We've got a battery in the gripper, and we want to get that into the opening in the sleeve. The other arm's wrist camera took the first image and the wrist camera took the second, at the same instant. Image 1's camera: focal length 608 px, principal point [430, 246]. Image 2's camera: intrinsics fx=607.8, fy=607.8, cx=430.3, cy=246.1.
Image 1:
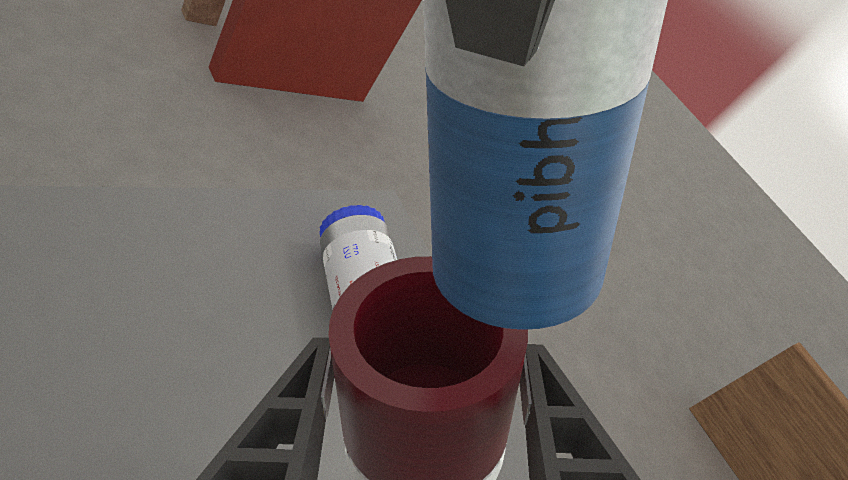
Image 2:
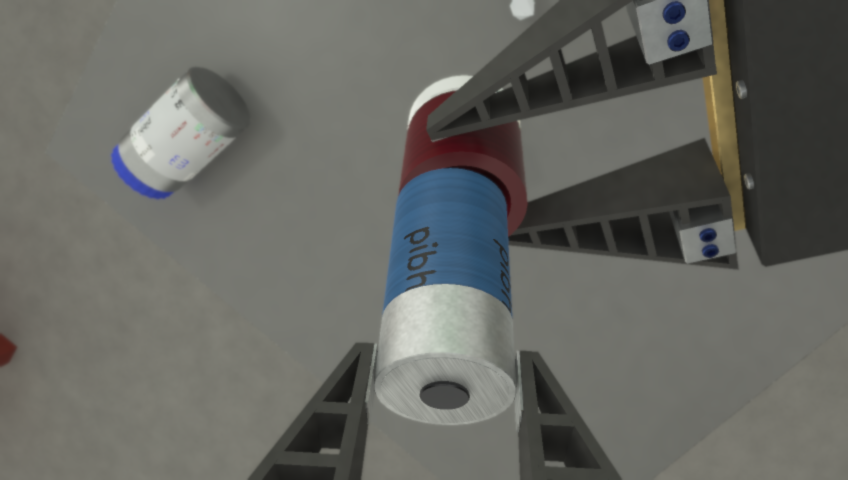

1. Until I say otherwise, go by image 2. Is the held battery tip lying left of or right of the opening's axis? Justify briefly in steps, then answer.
Tip at [451, 209], opening at [462, 204]
Gap along the axis ≈ 22.3 mm
Pushed straight in, it lands at [453, 165]
Its miss has a component of 10.4 px left
Scale that way ≈ 2.99 px/mm
Offset = 10.4 / 2.99 = 3.5 mm
Final answer: left
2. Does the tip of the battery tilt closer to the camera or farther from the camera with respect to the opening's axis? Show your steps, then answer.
If it were straight, the battery would be seen about 41° from end-on
It's seen about 44° from end-on
Its rear end leans 44 - 41 = 3° farther from the camera, so its tip points closer to the camera
Final answer: closer
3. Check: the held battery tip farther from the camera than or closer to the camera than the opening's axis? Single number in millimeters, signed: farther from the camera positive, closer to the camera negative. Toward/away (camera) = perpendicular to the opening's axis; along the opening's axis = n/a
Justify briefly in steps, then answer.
Image 2: tip at [451, 209], opening at [462, 204]
Image 1: tip at [516, 266], opening at [428, 324]
Let g be the gap along the axis, d the offset away from image 2's camera, and s the offset to the right in image 2
s ≈ -3.5 mm
In image 2 it looks 1.6 mm out along the axis: 0.65 g + 0.76 d + 0.01 s = 1.6
In image 1 it looks 16.9 mm across the axis (right is positive): -0.92 d - 0.39 s = 16.9
Solving: g = 22.3 mm, d = -16.9 mm
Final answer: -16.9
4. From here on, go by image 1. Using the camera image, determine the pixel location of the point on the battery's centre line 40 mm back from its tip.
[534, 74]
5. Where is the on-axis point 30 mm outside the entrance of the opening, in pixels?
[431, 222]
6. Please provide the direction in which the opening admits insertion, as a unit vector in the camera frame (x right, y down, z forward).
[-0.02, 0.73, 0.68]
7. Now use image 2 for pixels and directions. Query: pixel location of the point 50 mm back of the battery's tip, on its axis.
[446, 352]
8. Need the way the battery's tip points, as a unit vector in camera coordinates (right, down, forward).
[0.05, -0.73, 0.68]
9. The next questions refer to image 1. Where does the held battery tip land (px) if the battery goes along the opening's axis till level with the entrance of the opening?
[504, 338]
